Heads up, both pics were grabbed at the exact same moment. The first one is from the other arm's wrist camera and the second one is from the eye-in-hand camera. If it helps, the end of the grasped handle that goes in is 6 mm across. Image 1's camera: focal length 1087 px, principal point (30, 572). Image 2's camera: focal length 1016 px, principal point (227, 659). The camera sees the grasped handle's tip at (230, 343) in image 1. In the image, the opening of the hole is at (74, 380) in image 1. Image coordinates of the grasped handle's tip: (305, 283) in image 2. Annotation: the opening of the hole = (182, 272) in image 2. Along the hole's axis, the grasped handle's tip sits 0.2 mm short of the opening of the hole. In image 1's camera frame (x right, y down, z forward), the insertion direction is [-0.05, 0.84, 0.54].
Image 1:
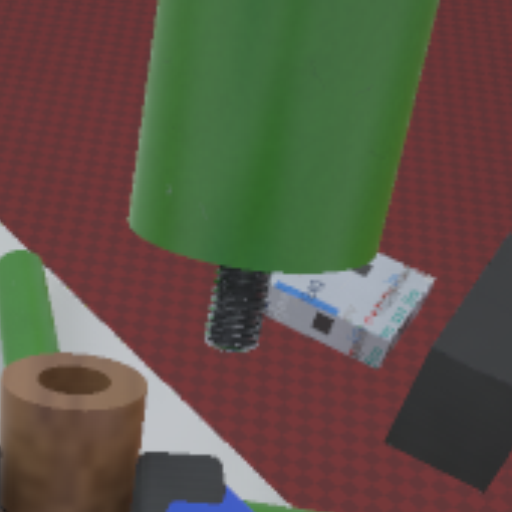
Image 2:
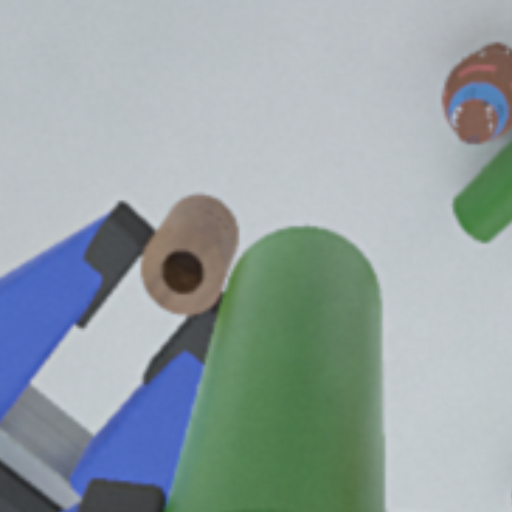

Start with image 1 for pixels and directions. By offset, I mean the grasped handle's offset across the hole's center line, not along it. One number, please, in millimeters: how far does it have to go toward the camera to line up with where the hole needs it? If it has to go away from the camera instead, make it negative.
+14 mm
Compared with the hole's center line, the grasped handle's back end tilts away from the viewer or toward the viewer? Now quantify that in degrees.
toward, 1°
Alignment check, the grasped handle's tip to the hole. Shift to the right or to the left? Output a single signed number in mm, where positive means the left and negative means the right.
16
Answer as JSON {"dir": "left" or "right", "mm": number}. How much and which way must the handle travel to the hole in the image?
{"dir": "left", "mm": 16}
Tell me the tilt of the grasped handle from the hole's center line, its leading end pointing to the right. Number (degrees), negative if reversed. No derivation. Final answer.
-2
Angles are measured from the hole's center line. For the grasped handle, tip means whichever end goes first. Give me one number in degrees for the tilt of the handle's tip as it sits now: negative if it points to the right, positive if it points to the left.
+2°
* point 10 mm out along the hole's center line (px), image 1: (81, 280)
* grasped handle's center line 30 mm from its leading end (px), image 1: (288, 37)
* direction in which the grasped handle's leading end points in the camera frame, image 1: [-0.08, 0.83, 0.55]
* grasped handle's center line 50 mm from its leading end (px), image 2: (289, 413)
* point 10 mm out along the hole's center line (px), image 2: (173, 290)
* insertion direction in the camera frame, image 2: [0.11, -0.60, 0.80]
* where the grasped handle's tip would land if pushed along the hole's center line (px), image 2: (305, 282)
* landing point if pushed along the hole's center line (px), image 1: (230, 345)
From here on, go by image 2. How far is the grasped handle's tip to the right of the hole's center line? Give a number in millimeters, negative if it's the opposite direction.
20
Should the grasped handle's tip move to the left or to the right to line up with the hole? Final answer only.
left
